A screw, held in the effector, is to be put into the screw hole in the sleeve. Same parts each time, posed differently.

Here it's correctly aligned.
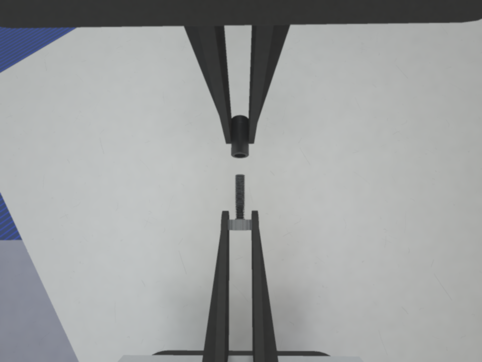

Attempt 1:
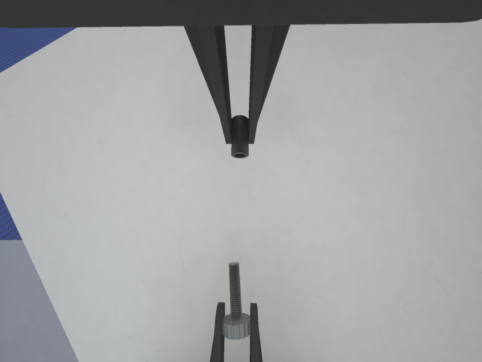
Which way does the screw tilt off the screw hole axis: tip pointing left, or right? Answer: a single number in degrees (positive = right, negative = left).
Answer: -3.3
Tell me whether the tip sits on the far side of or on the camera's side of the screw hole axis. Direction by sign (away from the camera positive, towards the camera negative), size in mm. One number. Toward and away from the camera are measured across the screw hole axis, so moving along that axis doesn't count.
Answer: -3.0
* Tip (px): [233, 262]
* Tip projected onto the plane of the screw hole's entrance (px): [234, 154]
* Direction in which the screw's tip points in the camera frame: [-0.06, -0.97, 0.23]

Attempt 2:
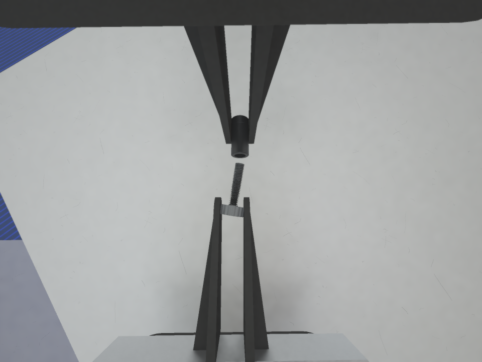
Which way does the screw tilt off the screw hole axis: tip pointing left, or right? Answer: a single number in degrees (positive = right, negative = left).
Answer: 9.1
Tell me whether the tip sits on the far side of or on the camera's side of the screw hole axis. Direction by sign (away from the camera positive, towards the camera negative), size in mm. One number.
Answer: 2.2
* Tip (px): [239, 163]
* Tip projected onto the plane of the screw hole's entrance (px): [239, 156]
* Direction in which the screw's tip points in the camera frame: [0.16, -0.98, 0.13]

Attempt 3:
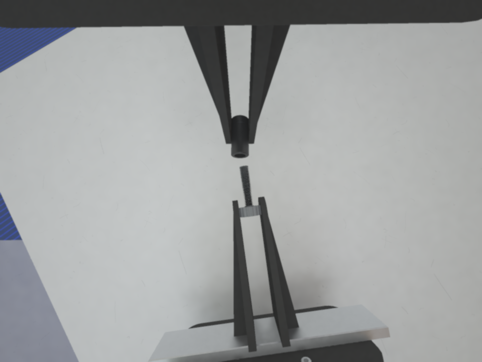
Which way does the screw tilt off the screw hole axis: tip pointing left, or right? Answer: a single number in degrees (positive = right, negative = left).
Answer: -7.5
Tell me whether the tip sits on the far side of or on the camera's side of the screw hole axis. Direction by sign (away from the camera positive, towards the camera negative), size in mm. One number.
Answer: 8.0
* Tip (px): [243, 166]
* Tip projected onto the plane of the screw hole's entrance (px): [243, 159]
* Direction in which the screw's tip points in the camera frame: [-0.13, -0.99, 0.10]

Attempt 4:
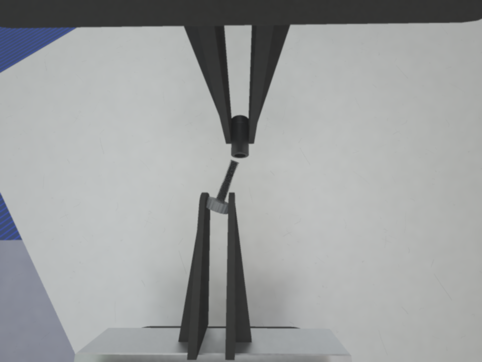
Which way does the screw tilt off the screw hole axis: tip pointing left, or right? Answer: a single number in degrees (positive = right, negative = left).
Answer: 20.7
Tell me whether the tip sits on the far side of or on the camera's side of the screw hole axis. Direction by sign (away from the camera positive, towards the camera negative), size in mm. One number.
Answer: 0.5
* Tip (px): [234, 161]
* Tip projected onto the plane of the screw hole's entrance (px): [235, 156]
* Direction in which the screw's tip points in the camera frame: [0.36, -0.93, -0.02]

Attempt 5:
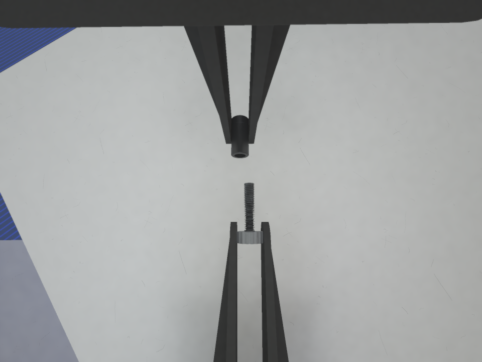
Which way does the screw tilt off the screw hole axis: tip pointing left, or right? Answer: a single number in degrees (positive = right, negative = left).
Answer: 0.0
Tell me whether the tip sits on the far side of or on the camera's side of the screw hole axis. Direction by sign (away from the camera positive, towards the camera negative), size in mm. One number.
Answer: -6.0
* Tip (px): [249, 183]
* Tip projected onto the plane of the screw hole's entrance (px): [248, 152]
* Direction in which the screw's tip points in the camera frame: [0.00, -0.98, 0.21]

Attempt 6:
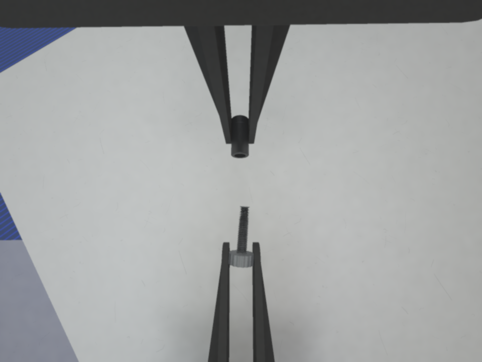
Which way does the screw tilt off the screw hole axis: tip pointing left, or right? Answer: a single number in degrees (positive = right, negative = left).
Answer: 4.3
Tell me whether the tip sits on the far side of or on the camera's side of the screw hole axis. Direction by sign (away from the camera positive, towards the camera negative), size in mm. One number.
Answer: -0.1
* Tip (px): [244, 206]
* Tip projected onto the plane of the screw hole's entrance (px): [244, 155]
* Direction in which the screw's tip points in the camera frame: [0.07, -0.99, 0.12]

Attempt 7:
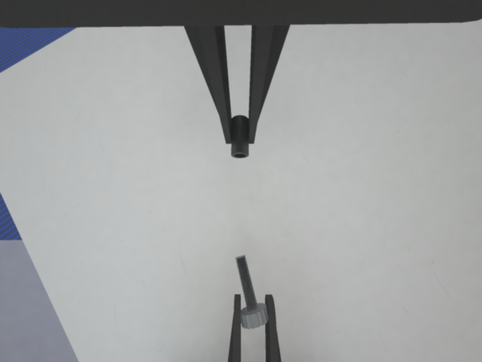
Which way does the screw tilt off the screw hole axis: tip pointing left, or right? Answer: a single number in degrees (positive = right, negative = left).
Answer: -14.3
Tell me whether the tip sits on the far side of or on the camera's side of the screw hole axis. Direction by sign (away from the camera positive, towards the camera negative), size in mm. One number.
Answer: -0.1
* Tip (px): [240, 256]
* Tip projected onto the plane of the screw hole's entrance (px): [240, 155]
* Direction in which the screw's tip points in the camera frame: [-0.25, -0.93, 0.27]
